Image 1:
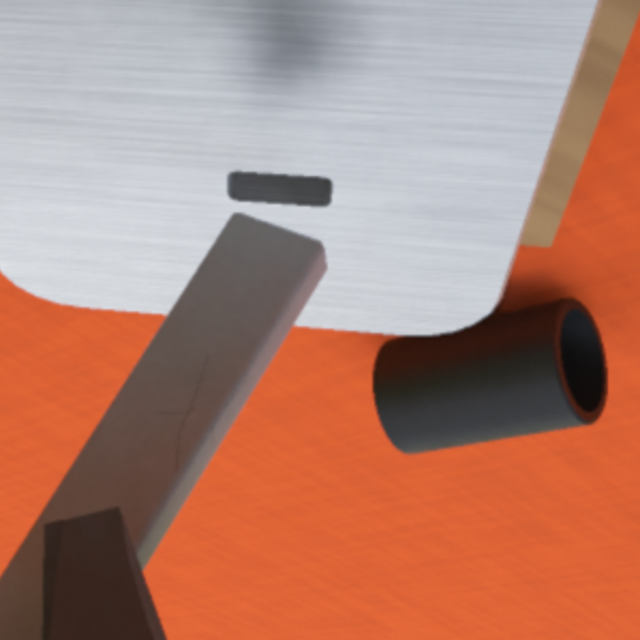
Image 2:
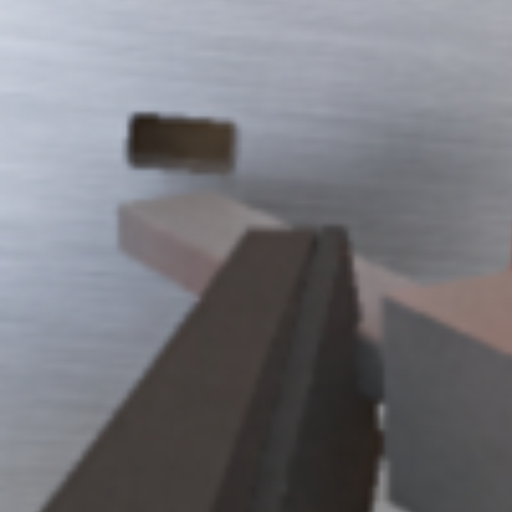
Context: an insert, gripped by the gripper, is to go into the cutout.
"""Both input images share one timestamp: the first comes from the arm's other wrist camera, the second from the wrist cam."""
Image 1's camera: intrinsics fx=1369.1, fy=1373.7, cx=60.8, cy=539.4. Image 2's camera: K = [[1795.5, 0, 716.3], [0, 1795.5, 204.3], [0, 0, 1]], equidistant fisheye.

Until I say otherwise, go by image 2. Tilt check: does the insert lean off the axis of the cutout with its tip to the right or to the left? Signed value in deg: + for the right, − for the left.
-22
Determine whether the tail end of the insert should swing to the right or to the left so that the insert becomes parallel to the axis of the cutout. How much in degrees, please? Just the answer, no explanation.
left, 22 degrees
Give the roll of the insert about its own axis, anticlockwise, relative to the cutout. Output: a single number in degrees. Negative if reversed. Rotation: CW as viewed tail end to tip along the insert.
8
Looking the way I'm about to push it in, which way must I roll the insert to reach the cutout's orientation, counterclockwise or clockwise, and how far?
Clockwise, 8°.
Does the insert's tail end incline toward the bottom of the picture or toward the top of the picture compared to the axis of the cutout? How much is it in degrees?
down, 3 degrees
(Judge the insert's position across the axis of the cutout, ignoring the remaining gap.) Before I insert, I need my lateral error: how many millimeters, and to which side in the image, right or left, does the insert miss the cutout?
1.7 mm, left
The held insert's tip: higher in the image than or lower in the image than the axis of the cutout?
lower
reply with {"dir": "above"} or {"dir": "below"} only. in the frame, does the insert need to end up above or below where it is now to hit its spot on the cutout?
{"dir": "above"}
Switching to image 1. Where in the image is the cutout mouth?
(279, 189)
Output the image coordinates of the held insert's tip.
(282, 237)
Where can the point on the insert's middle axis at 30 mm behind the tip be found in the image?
(93, 539)
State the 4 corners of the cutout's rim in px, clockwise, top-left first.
(226, 170), (333, 177), (330, 208), (227, 200)
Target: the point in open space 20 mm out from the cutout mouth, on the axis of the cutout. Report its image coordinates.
(251, 396)
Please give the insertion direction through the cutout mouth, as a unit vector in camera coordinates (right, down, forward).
[0.17, -0.93, 0.32]
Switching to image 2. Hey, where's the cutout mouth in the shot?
(182, 144)
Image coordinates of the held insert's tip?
(166, 220)
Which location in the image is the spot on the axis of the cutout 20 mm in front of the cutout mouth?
(190, 186)
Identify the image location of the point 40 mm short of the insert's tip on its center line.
(437, 360)
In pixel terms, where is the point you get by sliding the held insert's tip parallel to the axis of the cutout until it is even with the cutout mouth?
(164, 202)
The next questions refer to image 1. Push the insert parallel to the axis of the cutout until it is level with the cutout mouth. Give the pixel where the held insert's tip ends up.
(293, 156)
